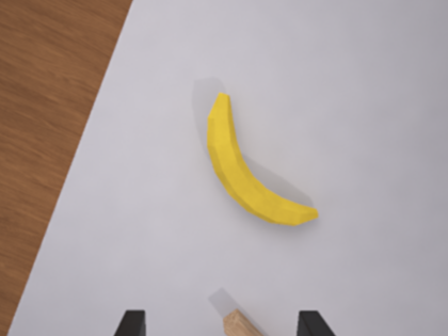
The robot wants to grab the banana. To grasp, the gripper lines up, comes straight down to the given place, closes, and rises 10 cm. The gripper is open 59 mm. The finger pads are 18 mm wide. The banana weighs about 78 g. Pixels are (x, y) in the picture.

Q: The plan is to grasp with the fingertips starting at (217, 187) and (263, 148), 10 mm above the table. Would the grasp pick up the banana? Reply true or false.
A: true
